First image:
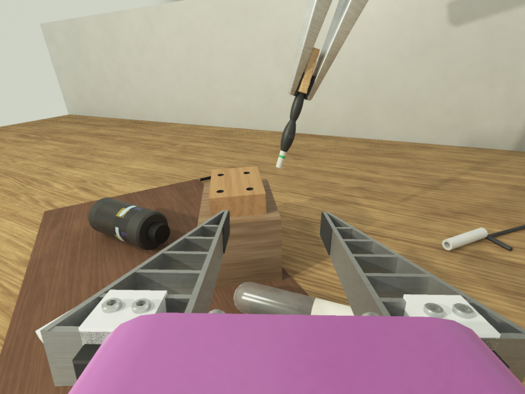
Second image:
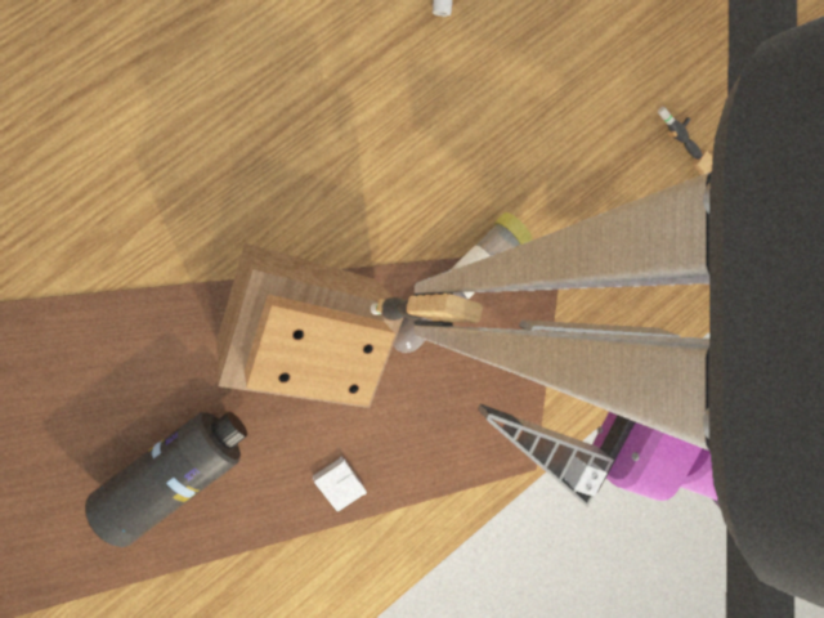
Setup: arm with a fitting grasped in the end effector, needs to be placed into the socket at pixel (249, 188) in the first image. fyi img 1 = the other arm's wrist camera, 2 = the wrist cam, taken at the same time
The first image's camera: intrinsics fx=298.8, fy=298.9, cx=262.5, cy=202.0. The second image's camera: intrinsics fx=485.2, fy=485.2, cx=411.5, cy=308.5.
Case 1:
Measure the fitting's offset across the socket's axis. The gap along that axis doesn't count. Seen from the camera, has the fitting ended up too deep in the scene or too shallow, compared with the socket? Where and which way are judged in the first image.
Too deep

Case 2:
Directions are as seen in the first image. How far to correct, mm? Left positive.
24.7 mm

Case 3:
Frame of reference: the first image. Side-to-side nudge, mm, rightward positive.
-24.7 mm

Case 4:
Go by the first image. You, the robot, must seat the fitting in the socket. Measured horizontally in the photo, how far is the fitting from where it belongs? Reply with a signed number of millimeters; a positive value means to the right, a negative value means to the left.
+24.7 mm

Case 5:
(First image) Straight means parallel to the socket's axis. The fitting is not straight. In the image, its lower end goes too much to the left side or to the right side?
left

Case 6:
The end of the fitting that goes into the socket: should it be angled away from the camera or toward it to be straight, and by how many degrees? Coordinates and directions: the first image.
Away from the camera, 8°

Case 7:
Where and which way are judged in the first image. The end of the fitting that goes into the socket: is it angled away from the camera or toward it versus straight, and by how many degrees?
Toward the camera, 8°
